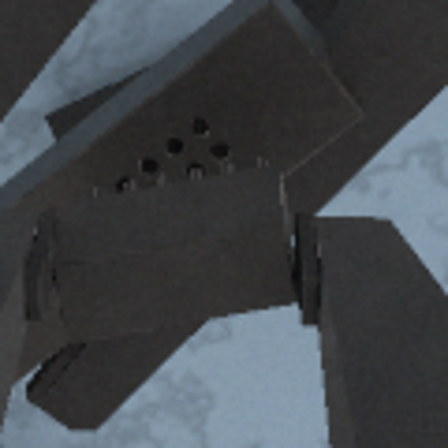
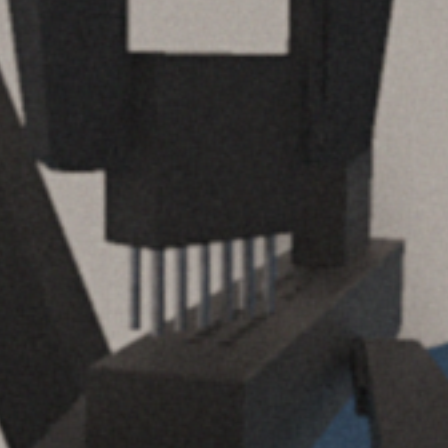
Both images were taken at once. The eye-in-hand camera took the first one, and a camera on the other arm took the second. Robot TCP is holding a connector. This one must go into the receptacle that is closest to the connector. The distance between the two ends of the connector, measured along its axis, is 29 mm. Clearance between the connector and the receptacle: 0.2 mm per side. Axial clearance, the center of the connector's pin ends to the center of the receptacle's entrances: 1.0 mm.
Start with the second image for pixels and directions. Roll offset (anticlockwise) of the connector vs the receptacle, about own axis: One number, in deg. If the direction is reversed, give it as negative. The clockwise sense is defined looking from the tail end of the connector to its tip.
-28
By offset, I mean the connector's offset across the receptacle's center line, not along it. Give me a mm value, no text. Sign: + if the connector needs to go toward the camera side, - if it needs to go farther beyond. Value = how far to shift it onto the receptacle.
-2.1
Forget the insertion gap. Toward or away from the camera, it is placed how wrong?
Too much toward the camera
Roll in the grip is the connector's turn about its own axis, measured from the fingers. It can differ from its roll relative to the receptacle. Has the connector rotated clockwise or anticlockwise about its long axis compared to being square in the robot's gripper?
anticlockwise
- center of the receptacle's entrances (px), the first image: [147, 188]
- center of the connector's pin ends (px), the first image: [182, 192]
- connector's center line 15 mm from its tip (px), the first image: [179, 236]
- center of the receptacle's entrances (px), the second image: [233, 326]
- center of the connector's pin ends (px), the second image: [204, 320]
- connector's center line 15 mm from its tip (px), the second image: [205, 185]
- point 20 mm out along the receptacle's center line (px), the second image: [235, 148]
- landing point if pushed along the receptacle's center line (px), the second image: [204, 329]
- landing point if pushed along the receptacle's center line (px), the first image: [183, 189]
